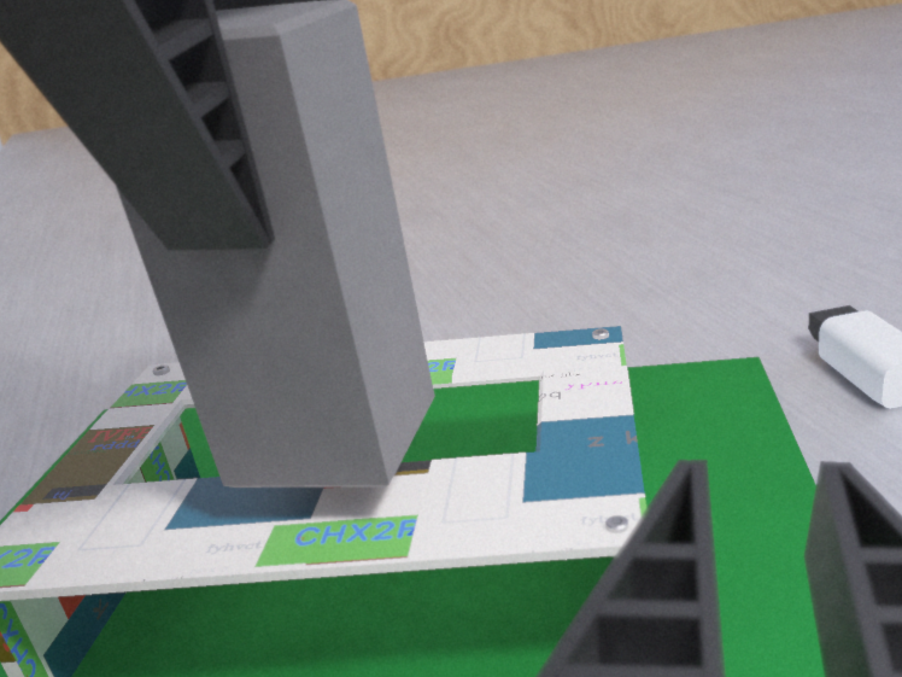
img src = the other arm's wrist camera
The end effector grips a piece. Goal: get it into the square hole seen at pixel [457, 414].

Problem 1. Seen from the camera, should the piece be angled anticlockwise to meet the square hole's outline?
Yes

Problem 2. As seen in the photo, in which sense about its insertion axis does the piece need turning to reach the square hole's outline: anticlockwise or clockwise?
anticlockwise

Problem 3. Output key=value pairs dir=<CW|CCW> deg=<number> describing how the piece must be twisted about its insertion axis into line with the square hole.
dir=CCW deg=8

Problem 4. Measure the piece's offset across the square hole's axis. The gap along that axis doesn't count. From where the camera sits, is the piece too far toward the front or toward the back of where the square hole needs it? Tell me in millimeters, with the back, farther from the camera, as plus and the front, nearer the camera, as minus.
-18.8 mm

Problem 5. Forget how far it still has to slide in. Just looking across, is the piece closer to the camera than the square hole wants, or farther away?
closer

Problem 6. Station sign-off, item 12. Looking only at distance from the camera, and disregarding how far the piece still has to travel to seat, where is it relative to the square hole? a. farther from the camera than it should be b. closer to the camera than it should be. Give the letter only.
b

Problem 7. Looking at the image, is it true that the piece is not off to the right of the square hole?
Yes

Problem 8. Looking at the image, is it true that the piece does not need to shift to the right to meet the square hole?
No
